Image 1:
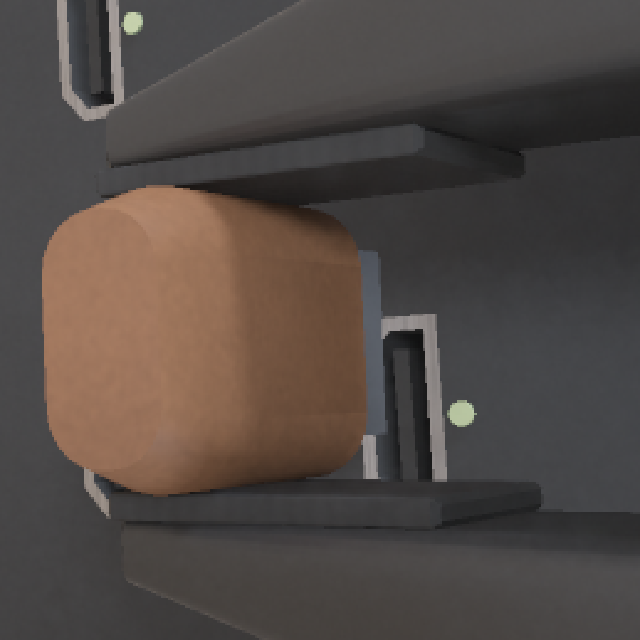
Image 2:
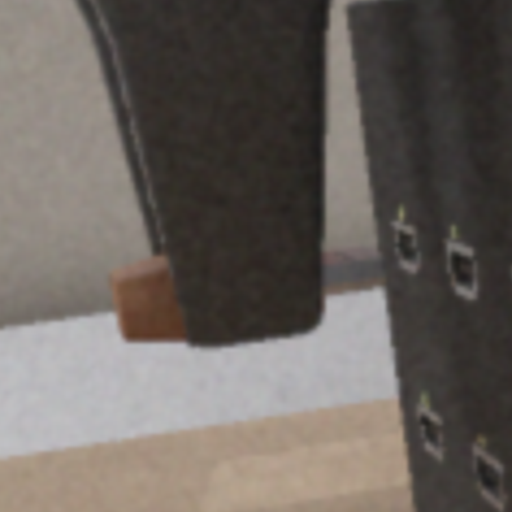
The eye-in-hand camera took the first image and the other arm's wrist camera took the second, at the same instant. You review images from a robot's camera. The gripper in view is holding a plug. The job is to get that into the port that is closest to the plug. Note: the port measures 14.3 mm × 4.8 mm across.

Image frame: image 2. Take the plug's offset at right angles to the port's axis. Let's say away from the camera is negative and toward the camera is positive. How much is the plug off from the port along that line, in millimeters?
-5.7 mm
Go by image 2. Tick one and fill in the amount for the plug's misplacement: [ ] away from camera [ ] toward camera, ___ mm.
Away from camera, 5.7 mm
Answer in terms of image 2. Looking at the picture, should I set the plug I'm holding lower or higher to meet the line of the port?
lower
